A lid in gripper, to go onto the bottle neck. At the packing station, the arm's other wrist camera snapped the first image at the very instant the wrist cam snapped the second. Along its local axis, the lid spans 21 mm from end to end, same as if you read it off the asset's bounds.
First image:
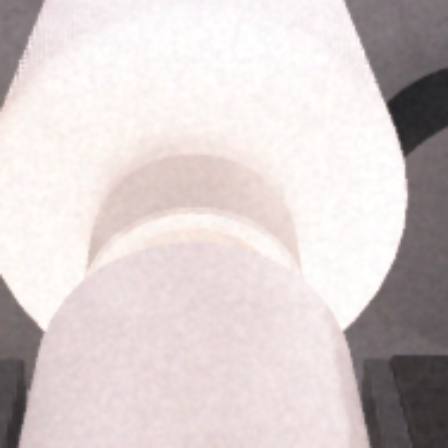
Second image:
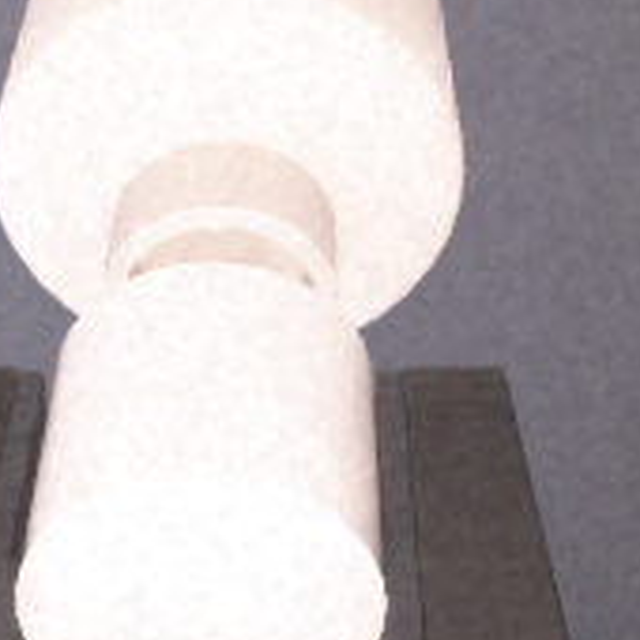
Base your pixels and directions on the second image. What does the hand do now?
It's lined up and straight, so slide it straight on.
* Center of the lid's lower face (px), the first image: [193, 378]
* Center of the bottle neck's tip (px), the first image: [193, 310]
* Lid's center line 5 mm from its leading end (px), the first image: [193, 425]
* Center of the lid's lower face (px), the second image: [214, 383]
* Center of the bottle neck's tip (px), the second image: [219, 303]
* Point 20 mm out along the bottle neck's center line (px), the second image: [208, 485]
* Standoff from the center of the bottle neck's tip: 9.0 mm
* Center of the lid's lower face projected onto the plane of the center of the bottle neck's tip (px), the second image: [219, 307]
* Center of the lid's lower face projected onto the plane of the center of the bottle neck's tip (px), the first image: [193, 307]
